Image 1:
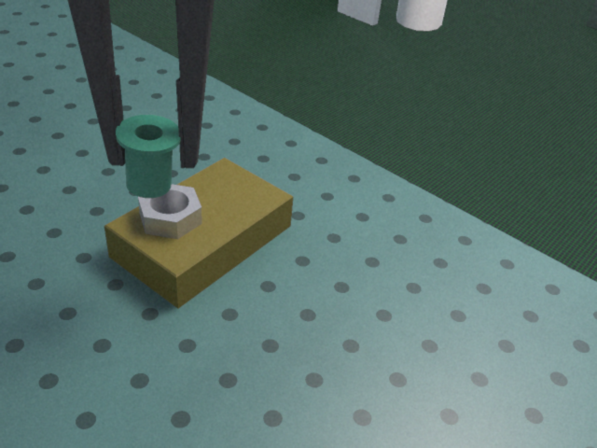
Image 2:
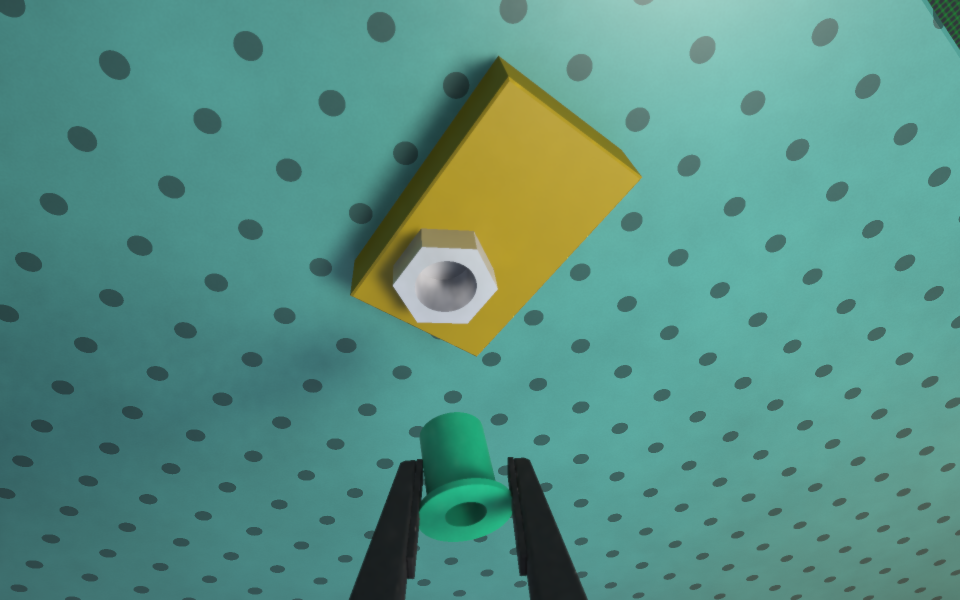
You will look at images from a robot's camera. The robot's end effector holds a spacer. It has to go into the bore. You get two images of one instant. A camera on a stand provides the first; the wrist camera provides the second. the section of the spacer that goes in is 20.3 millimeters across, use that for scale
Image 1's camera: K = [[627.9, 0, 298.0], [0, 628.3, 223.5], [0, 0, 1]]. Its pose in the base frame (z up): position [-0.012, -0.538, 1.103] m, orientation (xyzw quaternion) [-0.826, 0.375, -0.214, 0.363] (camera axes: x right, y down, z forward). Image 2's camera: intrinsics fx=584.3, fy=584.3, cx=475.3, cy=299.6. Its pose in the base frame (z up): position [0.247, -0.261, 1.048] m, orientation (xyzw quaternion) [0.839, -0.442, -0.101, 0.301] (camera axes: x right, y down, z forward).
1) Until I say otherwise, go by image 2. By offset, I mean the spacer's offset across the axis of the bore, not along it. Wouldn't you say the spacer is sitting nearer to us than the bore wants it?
No
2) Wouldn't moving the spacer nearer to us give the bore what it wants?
Yes
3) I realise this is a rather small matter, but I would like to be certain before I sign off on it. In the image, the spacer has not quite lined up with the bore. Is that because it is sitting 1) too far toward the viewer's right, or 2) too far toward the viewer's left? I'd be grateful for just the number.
2
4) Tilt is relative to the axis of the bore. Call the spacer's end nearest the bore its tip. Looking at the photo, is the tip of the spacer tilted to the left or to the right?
To the left.
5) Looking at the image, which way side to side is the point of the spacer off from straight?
Left
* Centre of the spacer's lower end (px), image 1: [148, 184]
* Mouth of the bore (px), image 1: [169, 201]
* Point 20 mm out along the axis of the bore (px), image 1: [167, 171]
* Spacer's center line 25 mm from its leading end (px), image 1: [148, 139]
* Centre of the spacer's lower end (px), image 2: [451, 434]
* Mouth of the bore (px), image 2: [445, 287]
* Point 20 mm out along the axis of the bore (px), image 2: [449, 325]
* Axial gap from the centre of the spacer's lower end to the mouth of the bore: 35.3 mm
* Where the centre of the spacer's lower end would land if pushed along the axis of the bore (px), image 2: [445, 358]
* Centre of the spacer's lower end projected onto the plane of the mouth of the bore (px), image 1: [154, 241]
